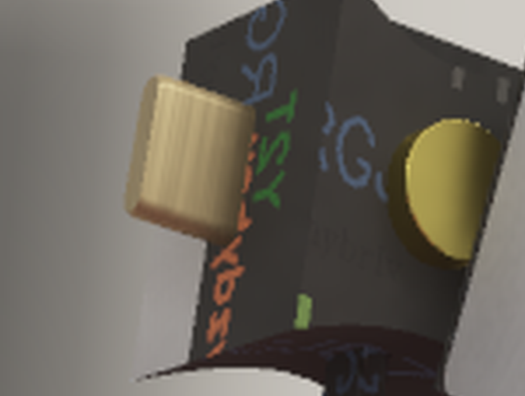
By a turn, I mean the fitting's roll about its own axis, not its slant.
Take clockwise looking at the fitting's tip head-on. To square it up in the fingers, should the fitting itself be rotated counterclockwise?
No
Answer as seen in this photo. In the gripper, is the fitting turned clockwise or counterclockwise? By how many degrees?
Counterclockwise, 16°
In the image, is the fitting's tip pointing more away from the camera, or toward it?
Toward
